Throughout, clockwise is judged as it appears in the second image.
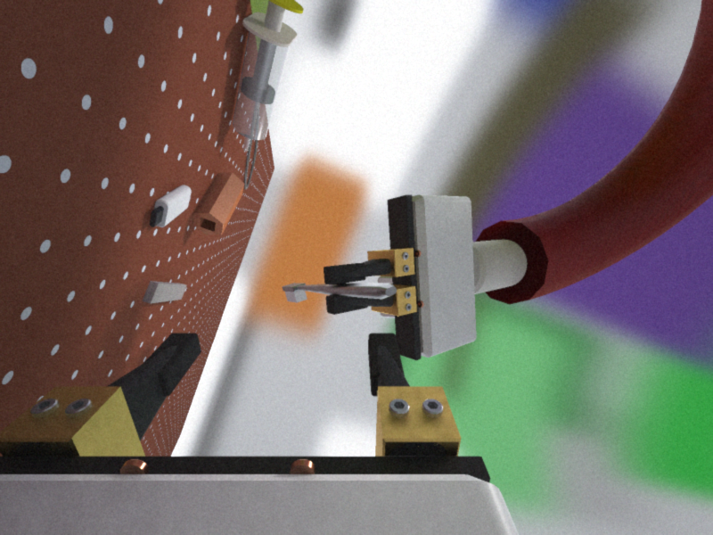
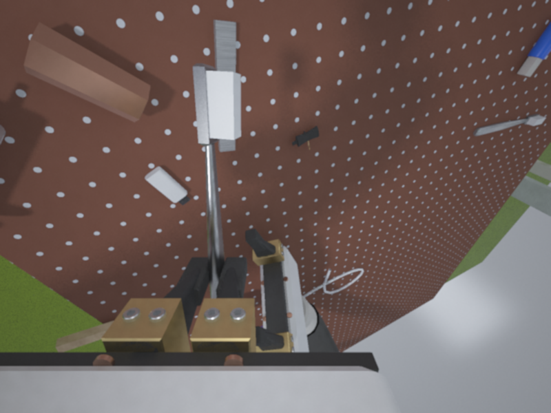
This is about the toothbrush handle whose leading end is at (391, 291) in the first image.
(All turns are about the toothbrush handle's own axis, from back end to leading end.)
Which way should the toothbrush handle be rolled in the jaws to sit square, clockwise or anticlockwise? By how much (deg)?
Anticlockwise, 9 degrees
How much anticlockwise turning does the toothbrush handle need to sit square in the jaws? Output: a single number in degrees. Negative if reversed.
9
